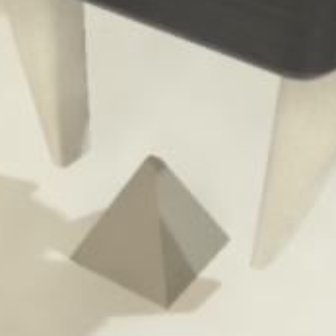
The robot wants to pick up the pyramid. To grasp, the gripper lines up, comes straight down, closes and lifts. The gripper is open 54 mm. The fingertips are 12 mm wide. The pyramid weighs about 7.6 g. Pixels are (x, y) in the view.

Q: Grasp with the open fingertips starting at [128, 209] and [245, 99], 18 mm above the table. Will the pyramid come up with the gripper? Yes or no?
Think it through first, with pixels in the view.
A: Way in: clear.
The fingers overlap it by 10 mm from their tips.
Width at the pads: 11 mm
Once gripped, the pads press on it about 25° from head-on.
Weight: about 7.6 g
Center of mass: [150, 226], 1 mm horizontally from the middle of where it's gripped
The pads can hold that.
Answer: Yes
